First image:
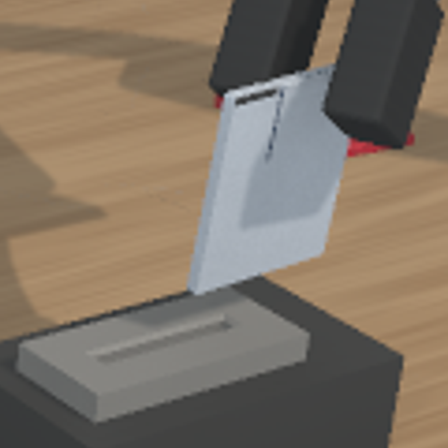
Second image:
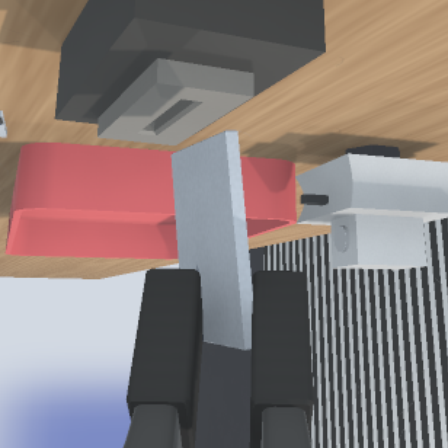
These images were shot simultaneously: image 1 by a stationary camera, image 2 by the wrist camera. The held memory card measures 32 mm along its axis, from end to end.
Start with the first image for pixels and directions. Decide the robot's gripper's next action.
Swing the held memory card's back end 3.1° left and 7.5° away from the camera, pivoting on its leading end. Move the held memory card 11.2 mm left and 9.6 mm toward the camera. Then push it straight in.

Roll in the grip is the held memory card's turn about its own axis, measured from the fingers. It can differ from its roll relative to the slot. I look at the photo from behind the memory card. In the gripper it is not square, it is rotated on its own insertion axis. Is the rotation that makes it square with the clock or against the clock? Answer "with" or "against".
against

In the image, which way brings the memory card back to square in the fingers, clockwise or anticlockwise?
anticlockwise
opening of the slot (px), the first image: [165, 338]
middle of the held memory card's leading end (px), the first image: [255, 271]
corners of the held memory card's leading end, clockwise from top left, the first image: [186, 288], [312, 248], [322, 255], [195, 296]
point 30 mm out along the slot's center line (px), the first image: [191, 143]
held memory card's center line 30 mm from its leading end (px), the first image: [294, 89]
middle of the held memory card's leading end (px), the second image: [201, 142]
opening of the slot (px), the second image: [167, 119]
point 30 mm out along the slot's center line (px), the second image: [161, 283]
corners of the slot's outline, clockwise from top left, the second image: [141, 133], [183, 100], [198, 102], [154, 134]
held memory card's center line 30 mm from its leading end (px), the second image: [216, 329]
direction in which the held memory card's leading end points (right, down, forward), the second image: [-0.10, -0.97, 0.23]
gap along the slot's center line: 7.8 mm
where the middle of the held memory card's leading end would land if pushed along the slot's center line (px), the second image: [202, 99]
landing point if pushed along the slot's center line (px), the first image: [248, 320]
